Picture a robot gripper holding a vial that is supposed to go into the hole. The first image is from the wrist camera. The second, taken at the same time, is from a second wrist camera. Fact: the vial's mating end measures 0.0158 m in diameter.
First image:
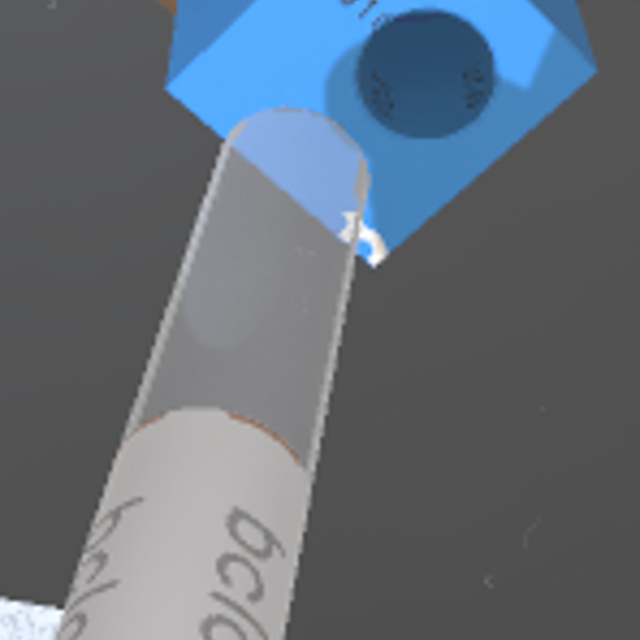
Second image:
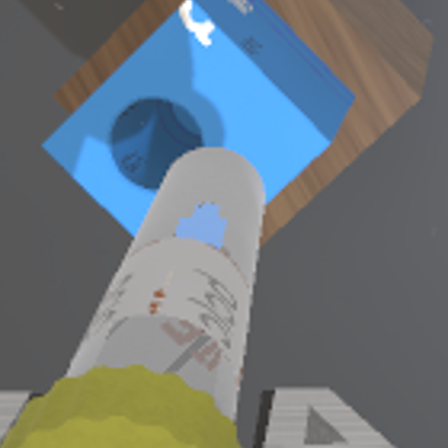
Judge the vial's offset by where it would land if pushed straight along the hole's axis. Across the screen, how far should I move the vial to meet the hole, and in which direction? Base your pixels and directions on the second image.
15.4 mm to the left
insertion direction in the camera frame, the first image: [-0.08, -0.61, 0.79]
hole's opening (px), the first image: (427, 78)
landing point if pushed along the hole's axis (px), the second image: (243, 158)
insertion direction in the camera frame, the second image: [0.04, -0.24, 0.97]
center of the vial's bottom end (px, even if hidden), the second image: (213, 195)
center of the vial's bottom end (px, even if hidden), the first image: (294, 171)
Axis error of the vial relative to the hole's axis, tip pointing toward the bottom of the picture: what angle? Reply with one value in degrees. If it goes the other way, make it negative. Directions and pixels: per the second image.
+1
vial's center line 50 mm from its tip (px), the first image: (217, 463)
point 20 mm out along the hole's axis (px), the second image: (125, 171)
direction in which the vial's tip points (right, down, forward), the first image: [0.05, -0.62, 0.78]
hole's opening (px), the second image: (155, 145)
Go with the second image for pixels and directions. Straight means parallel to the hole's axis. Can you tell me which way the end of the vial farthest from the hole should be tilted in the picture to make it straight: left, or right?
Left
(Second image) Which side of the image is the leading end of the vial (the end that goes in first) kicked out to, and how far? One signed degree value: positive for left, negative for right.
7°
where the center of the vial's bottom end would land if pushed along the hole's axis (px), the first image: (295, 65)
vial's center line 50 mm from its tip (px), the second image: (182, 296)
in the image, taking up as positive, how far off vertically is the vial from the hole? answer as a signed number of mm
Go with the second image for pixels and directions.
-2.1 mm
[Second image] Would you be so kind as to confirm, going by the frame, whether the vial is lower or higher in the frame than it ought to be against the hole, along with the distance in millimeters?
Lower, 2.1 mm
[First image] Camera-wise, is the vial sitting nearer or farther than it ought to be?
nearer
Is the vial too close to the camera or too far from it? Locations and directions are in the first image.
Too close
